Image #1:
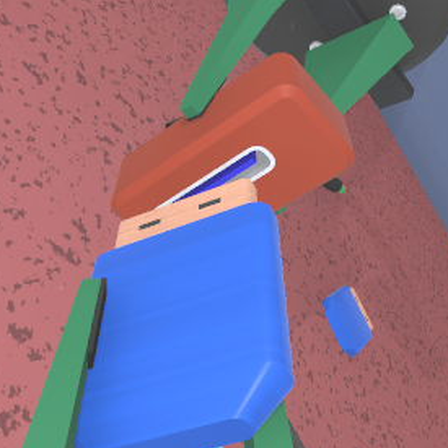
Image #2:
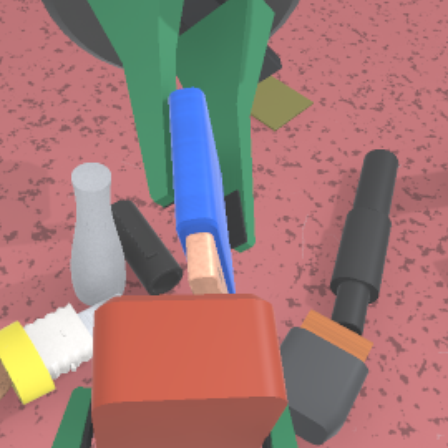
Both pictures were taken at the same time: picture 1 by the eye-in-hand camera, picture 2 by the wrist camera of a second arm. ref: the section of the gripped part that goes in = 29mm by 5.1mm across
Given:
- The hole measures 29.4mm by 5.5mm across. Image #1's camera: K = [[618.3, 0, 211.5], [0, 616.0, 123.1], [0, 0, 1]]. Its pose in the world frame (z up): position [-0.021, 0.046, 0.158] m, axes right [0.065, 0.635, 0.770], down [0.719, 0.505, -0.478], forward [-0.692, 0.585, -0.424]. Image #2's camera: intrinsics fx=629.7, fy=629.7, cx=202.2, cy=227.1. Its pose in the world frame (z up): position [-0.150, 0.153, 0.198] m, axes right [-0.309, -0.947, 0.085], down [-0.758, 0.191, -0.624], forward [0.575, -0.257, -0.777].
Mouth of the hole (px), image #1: (211, 189)
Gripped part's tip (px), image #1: (186, 208)
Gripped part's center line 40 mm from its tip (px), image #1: (171, 390)
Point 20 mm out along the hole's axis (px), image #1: (209, 256)
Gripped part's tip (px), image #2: (213, 312)
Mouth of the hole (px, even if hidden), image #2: (185, 365)
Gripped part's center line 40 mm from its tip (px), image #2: (198, 152)
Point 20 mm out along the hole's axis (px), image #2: (179, 268)
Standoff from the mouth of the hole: 10.8 mm
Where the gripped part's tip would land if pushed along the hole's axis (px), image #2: (218, 366)
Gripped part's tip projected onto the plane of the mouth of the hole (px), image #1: (189, 175)
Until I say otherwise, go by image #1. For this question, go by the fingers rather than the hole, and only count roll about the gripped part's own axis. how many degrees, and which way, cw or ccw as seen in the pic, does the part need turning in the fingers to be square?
30° cw
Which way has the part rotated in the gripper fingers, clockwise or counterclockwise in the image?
Counterclockwise
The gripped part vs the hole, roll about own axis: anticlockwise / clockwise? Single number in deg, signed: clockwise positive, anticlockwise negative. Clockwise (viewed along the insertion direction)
+14
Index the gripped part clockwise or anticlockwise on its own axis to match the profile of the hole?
Anticlockwise
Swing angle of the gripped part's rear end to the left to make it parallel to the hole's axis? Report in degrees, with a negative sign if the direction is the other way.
0
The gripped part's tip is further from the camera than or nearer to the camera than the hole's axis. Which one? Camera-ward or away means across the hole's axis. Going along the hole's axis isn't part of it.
Nearer
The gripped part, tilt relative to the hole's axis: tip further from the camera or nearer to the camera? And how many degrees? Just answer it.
0°
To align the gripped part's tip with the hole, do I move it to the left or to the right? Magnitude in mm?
Right, 4.9 mm
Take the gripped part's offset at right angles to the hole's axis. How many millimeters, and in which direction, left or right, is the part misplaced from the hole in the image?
4.9 mm, left
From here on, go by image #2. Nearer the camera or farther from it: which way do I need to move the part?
Nearer the camera.
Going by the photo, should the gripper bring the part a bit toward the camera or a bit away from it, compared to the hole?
A bit toward the camera, 1.9 mm.
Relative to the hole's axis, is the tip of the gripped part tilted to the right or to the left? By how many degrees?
0°
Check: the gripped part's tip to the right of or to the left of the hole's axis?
Right
